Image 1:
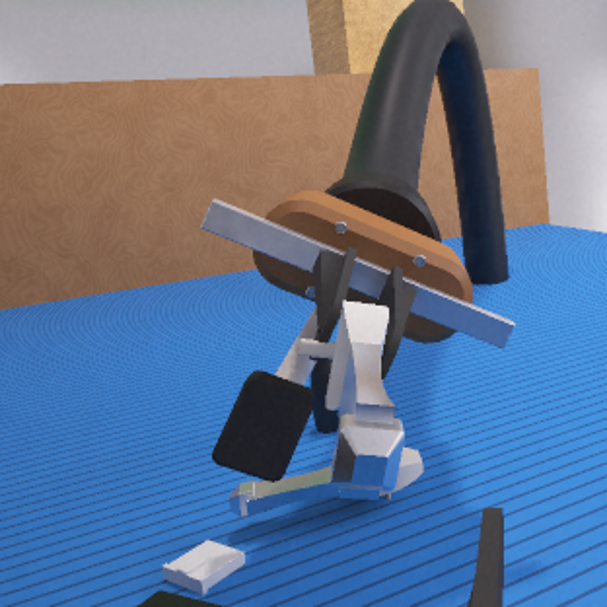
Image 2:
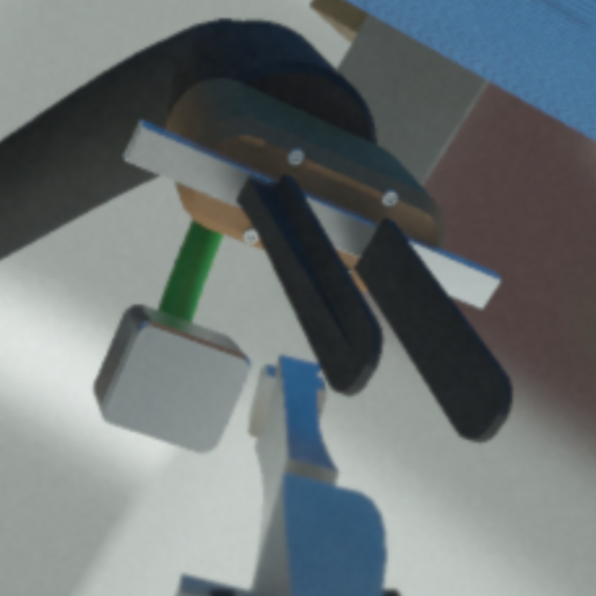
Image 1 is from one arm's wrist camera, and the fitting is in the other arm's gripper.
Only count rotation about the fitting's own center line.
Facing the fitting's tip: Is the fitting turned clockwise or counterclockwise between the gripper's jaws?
counterclockwise

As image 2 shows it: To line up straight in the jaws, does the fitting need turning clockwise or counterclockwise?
counterclockwise
